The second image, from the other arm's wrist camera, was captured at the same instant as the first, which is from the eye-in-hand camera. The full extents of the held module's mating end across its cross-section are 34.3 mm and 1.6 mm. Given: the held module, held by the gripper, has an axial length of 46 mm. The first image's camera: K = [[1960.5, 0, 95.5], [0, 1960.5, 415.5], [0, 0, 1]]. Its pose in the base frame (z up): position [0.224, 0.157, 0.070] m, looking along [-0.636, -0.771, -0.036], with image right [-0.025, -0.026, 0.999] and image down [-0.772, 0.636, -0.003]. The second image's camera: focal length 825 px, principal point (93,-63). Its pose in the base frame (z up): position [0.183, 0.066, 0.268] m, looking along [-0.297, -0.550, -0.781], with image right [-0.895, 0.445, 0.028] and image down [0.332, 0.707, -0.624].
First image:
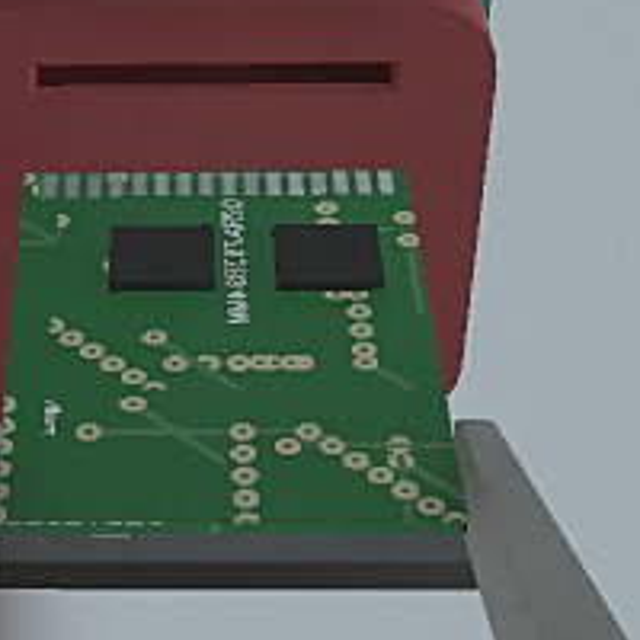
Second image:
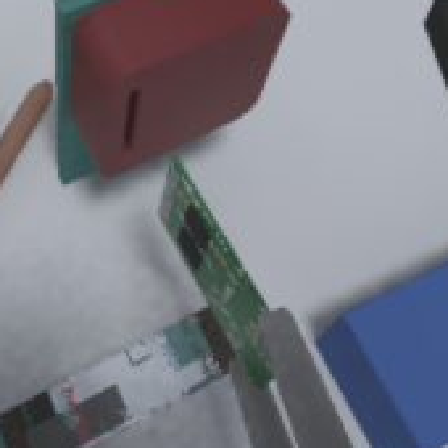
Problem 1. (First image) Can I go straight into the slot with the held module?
Yes. It's lined up and straight, so guide it straight in.
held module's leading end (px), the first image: (214,178)
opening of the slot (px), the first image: (213,78)
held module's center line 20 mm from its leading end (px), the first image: (220,311)
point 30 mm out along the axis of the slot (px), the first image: (220,253)
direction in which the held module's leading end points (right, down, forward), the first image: [0.02, -0.65, 0.76]
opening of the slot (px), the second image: (131,123)
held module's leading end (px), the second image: (166,186)
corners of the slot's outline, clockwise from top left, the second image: (132,92), (140,89), (130,151), (123,154)
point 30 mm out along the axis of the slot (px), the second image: (191,230)
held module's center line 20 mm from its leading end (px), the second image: (210,262)
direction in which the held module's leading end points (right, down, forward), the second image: [-0.46, -0.70, 0.55]
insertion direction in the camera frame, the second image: [-0.44, -0.71, 0.55]
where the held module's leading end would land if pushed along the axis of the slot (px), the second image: (131,124)
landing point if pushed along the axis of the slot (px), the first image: (211,77)
